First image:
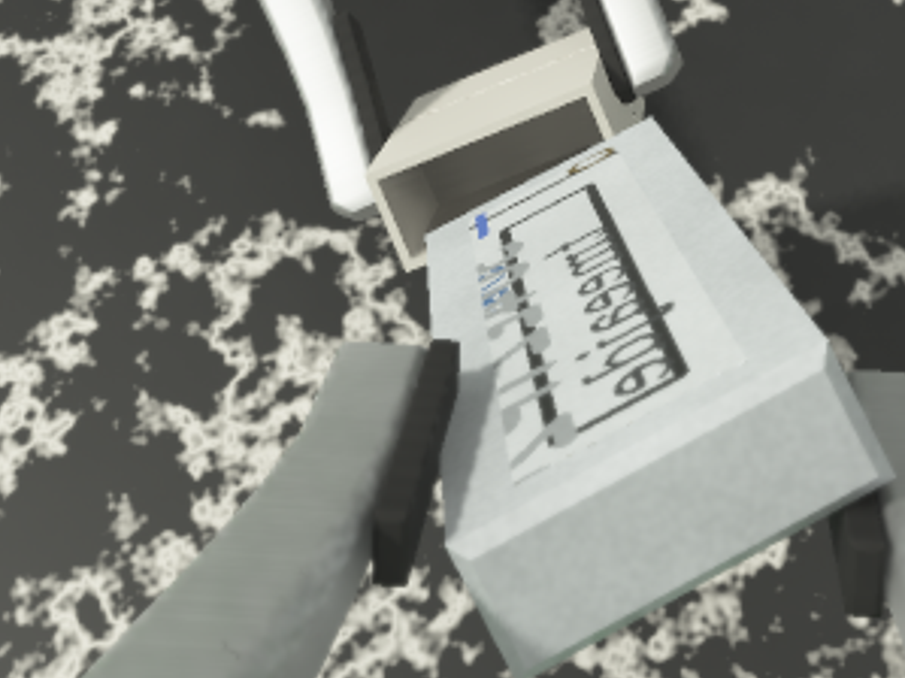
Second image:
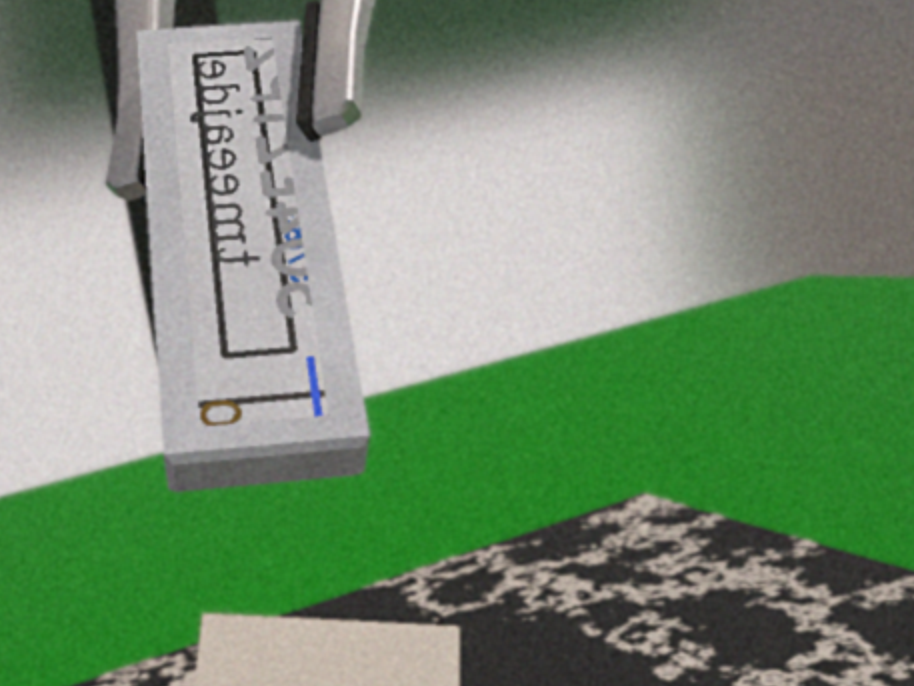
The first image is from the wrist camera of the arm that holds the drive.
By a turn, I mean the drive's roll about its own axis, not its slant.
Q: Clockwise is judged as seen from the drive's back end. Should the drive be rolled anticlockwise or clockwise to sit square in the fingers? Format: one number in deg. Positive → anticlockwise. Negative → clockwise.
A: -29
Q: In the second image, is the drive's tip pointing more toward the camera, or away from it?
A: toward
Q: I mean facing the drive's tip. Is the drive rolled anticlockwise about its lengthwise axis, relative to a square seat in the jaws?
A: no
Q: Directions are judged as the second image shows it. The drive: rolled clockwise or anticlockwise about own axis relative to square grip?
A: clockwise
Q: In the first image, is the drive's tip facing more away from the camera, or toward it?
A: away
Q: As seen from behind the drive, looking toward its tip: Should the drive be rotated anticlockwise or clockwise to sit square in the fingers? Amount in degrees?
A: 29° clockwise
